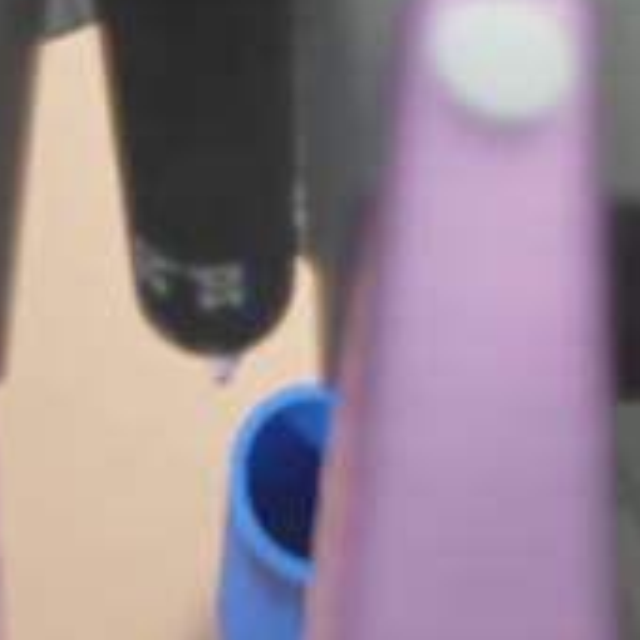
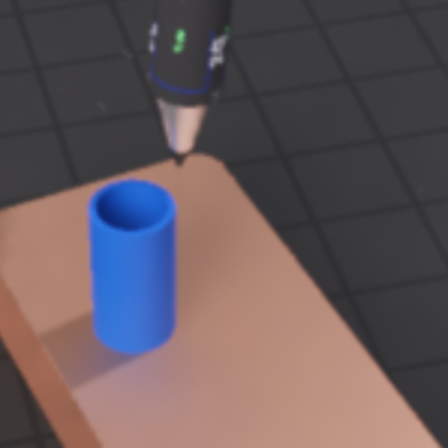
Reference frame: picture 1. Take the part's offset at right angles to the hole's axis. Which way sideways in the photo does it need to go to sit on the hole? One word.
right

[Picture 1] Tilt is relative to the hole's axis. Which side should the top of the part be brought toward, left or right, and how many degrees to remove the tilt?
Right, 4°

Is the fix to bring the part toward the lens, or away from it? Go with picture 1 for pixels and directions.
Toward the lens, 1.0 mm.
